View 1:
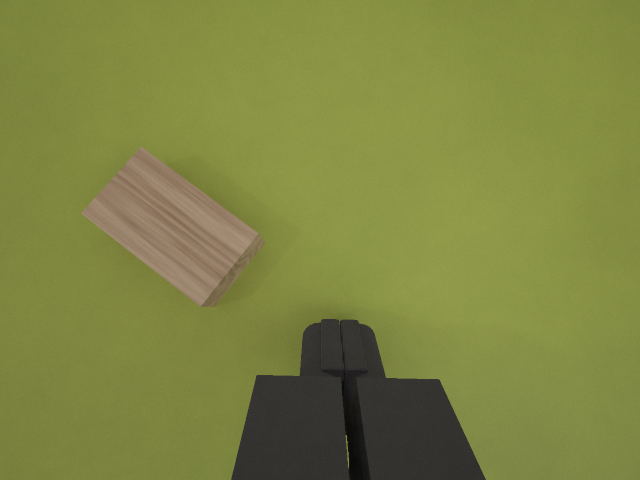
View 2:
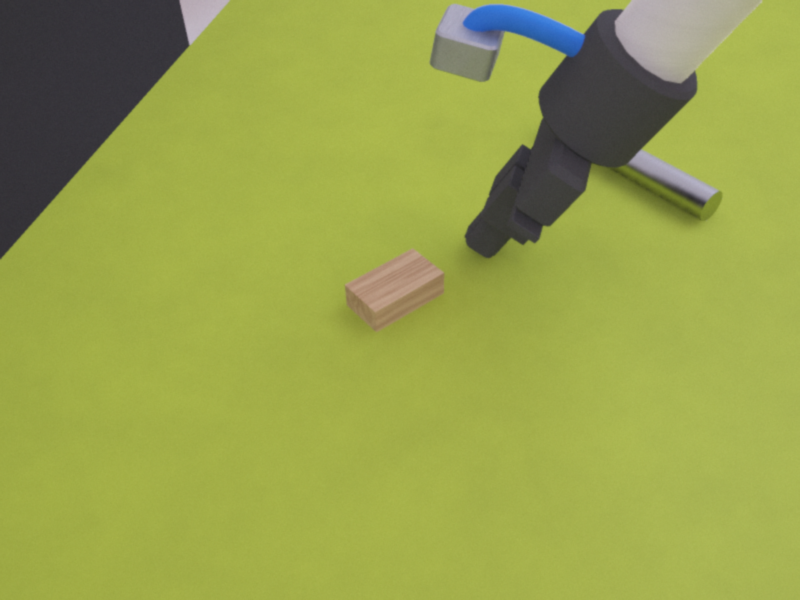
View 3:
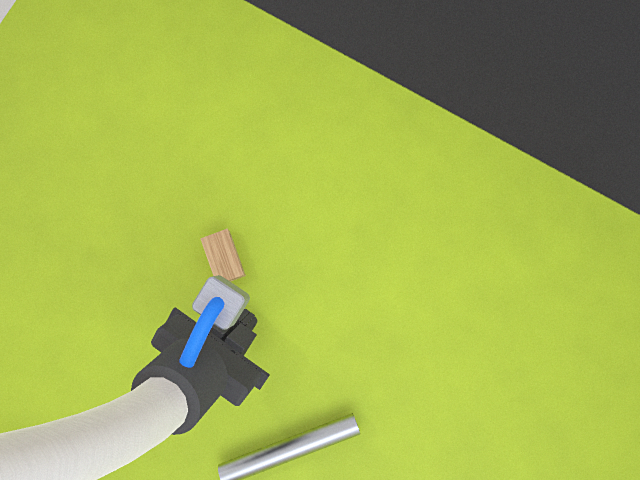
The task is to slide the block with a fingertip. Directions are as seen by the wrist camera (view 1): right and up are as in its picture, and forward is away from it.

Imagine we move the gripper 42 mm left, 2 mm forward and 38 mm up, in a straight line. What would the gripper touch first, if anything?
The block

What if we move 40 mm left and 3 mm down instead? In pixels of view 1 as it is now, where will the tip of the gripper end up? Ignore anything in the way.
(234, 355)

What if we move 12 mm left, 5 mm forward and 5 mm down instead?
(306, 357)

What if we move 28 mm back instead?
(342, 376)

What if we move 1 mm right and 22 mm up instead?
(339, 290)
